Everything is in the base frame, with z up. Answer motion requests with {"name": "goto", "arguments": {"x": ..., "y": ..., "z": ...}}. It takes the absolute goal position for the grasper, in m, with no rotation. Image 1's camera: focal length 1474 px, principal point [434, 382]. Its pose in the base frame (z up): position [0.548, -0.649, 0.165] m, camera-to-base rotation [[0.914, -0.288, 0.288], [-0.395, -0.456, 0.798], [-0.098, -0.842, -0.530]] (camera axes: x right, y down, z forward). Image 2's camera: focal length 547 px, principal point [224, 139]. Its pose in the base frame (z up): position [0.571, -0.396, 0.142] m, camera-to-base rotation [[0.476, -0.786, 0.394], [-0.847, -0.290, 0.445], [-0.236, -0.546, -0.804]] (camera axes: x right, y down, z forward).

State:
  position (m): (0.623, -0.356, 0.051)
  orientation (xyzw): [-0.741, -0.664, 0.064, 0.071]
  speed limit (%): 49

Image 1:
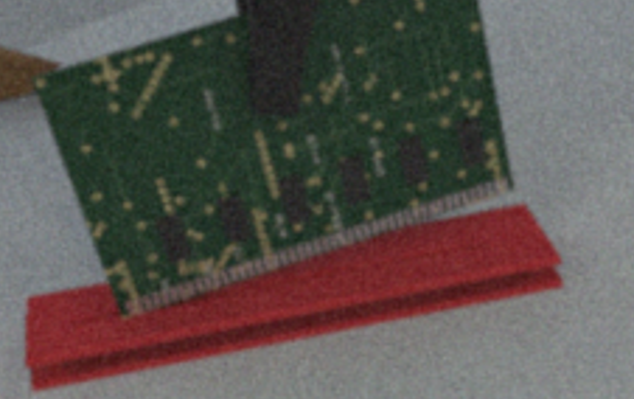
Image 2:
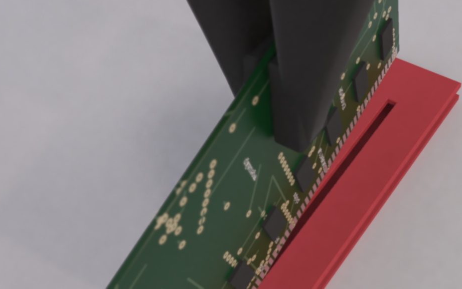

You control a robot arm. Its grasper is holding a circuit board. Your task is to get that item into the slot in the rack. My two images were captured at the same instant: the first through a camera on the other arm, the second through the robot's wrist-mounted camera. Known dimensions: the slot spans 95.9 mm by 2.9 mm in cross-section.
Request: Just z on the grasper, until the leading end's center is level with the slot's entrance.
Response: {"name": "goto", "arguments": {"x": 0.623, "y": -0.356, "z": 0.046}}

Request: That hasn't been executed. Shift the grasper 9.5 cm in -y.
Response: {"name": "goto", "arguments": {"x": 0.623, "y": -0.451, "z": 0.051}}
